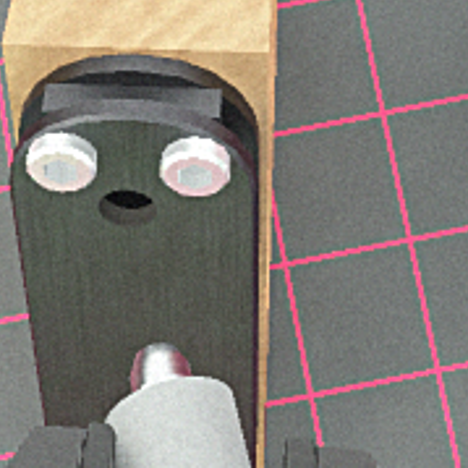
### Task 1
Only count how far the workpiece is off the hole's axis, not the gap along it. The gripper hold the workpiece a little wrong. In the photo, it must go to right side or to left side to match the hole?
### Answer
Left side
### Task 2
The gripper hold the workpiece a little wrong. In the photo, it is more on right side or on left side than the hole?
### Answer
Right side
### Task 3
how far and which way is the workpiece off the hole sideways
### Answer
3.9 mm right
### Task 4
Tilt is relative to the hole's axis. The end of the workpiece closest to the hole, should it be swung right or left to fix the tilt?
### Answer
It should be swung right.
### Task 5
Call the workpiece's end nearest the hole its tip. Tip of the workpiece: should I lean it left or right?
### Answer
Right.
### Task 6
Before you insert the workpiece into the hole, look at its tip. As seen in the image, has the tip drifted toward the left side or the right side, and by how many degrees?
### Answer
The left side, 18 degrees
